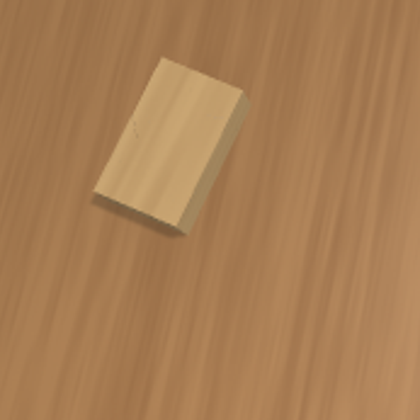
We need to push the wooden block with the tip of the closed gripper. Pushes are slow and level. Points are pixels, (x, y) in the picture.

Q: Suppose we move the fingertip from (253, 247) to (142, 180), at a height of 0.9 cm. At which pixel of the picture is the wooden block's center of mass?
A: (175, 146)

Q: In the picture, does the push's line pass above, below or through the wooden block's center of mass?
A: Below it

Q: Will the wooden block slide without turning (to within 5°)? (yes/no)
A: no
